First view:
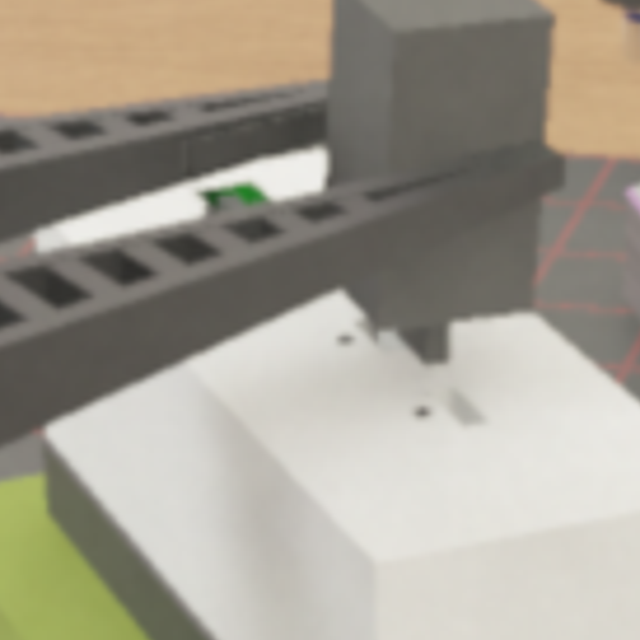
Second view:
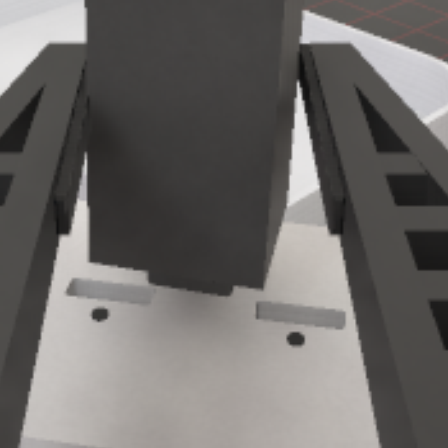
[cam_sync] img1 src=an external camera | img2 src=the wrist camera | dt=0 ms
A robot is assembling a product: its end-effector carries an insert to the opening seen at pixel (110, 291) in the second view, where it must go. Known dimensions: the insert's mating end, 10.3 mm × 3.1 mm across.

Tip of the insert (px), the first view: (421, 348)
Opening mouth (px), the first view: (381, 334)
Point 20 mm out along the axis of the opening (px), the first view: (379, 175)
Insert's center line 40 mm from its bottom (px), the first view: (441, 18)
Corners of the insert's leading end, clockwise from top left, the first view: (393, 333), (417, 330), (449, 363), (424, 366)
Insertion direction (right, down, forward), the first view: [0.08, 0.88, 0.47]
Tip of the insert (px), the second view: (191, 283)
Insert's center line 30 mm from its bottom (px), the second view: (200, 46)
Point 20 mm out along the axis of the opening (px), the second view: (102, 146)
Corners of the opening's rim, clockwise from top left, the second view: (72, 277), (156, 287), (149, 305), (64, 295)
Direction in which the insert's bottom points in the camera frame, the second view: [-0.04, 0.91, 0.41]
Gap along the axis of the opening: 2 mm
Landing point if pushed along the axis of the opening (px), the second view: (191, 296)
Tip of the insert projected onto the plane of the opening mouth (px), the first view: (421, 363)
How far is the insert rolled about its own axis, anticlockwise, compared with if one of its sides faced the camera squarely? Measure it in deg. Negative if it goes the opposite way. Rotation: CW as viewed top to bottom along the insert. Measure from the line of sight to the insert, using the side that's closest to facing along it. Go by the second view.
-11.6
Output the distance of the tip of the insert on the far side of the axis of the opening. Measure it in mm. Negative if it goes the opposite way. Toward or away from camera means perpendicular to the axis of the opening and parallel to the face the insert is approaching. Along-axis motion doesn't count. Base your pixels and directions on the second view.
-2
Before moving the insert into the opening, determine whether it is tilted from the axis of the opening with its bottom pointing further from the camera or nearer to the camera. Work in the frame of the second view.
Nearer
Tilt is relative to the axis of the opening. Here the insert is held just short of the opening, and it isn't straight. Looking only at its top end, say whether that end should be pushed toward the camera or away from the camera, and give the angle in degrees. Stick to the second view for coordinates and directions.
Toward the camera, 2.9°
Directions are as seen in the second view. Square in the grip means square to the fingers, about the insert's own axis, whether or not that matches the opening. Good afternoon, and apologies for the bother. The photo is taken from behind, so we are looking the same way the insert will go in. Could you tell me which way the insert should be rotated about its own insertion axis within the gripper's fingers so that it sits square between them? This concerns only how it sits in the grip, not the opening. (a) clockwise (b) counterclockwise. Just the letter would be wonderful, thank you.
b
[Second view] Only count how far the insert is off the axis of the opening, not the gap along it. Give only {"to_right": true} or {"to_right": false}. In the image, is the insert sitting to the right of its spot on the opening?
{"to_right": true}
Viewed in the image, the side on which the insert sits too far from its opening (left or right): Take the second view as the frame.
Right
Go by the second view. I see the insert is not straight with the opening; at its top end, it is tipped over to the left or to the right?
It is tipped to the right.
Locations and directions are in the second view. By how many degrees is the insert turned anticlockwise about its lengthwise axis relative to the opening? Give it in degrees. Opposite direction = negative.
-1.8
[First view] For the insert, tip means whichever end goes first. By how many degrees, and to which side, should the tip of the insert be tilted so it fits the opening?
3.6° to the right
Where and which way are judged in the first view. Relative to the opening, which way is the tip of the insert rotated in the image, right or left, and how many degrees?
Left, 3.6 degrees
